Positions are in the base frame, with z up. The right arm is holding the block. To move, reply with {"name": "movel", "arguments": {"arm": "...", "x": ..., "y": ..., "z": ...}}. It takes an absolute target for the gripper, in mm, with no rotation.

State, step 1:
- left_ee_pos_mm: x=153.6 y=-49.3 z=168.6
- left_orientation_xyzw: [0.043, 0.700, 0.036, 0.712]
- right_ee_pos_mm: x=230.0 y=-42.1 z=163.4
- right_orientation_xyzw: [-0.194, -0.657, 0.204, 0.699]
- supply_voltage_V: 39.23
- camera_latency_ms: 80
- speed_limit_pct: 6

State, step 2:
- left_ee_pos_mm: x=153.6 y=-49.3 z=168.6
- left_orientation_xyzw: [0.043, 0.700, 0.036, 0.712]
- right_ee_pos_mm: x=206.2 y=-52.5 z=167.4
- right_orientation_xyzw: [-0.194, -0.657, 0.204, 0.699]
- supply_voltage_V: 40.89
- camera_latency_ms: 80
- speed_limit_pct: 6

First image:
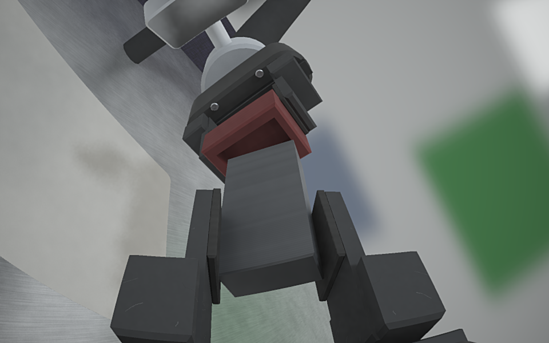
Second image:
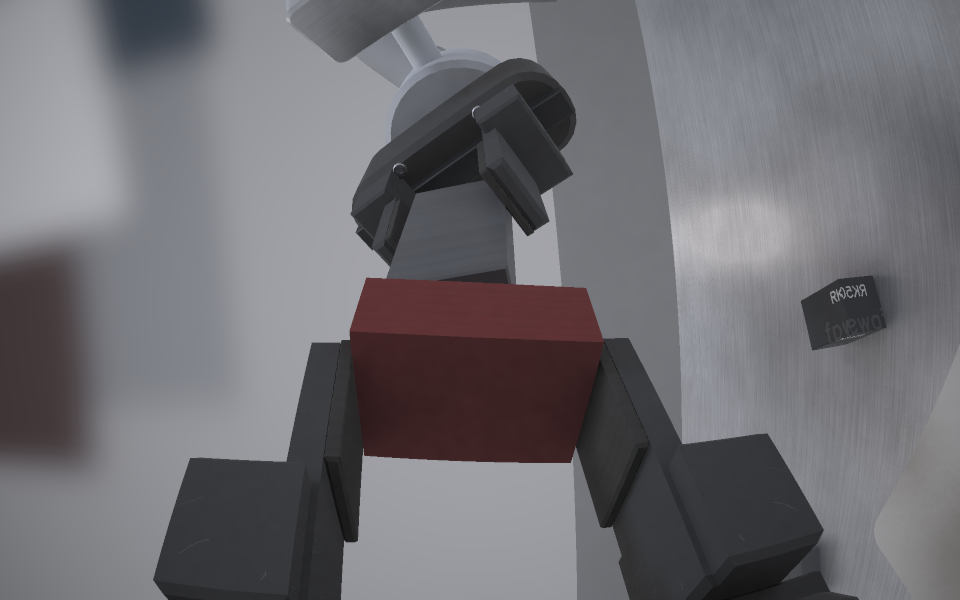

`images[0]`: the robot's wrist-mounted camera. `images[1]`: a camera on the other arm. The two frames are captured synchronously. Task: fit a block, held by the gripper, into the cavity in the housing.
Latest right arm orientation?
[-0.194, -0.657, 0.204, 0.699]
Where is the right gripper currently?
x=206.2 y=-52.5 z=167.4
